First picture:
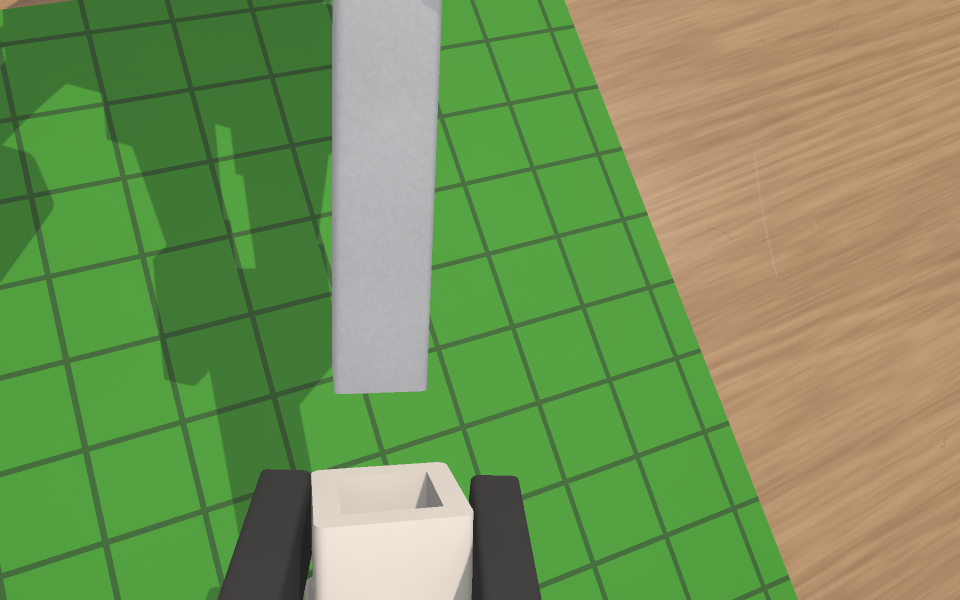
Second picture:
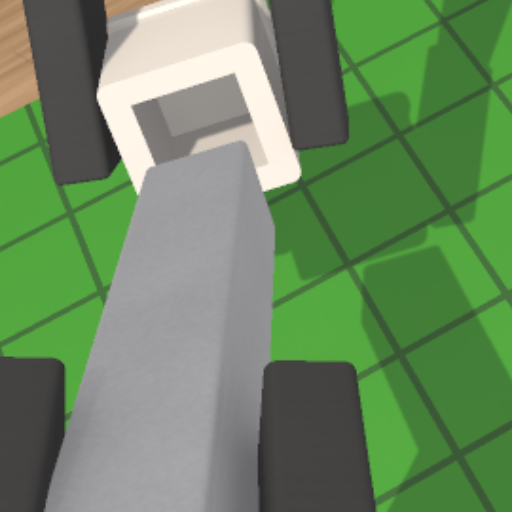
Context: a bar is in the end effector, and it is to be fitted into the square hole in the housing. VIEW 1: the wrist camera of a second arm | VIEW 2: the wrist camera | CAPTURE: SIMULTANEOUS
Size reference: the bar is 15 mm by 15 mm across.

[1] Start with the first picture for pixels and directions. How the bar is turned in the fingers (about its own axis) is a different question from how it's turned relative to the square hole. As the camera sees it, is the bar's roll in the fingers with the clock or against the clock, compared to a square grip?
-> against the clock

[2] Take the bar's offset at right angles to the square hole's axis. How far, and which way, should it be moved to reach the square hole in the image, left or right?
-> 1.7 mm right

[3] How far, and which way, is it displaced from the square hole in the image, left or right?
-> 1.7 mm left

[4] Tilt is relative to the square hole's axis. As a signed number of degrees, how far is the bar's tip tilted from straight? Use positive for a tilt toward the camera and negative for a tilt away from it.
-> -9°
